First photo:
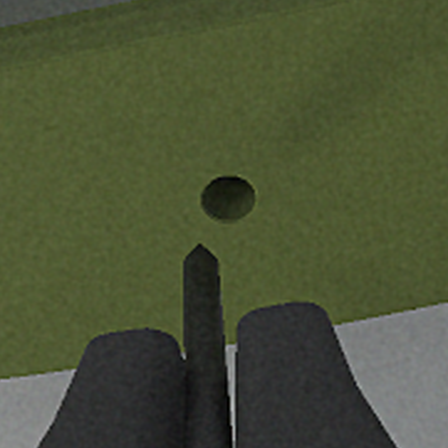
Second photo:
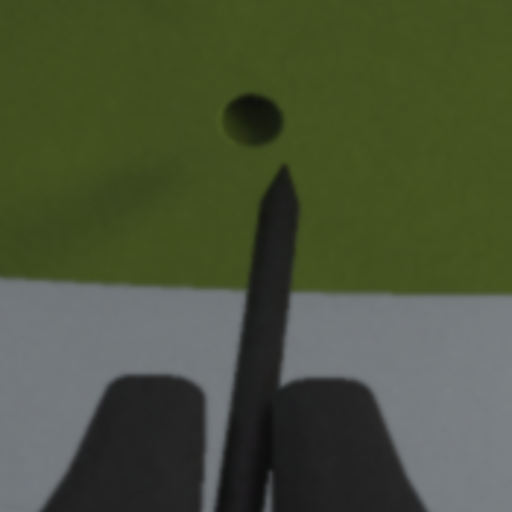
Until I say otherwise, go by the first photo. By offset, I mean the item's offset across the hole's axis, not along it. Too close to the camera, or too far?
Too far.
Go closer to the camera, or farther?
Closer.
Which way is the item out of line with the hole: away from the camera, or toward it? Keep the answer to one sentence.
It is out of line away from the camera.
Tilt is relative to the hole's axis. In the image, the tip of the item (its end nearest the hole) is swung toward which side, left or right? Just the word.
left
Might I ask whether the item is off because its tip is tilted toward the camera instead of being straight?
No
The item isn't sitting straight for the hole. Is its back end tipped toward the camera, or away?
Toward
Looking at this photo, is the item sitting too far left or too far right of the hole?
It's sitting too far left.
